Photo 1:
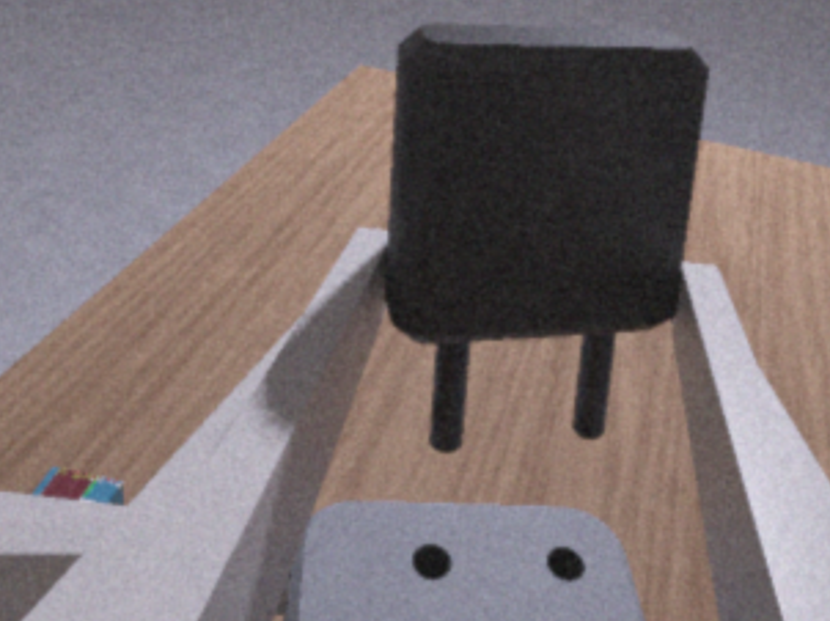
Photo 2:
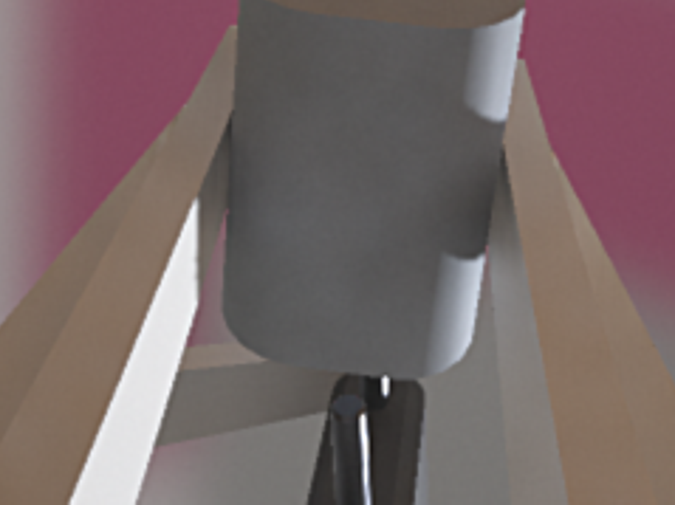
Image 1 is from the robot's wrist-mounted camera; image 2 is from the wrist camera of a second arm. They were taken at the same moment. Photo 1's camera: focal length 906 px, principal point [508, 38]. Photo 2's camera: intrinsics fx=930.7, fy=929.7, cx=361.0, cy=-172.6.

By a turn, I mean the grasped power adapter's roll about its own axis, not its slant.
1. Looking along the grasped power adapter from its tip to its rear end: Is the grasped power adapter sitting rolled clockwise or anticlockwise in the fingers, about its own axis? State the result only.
clockwise

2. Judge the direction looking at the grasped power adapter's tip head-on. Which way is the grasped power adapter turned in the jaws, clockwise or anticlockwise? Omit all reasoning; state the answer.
clockwise

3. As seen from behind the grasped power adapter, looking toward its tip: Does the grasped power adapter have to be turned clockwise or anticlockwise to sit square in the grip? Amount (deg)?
18 deg clockwise
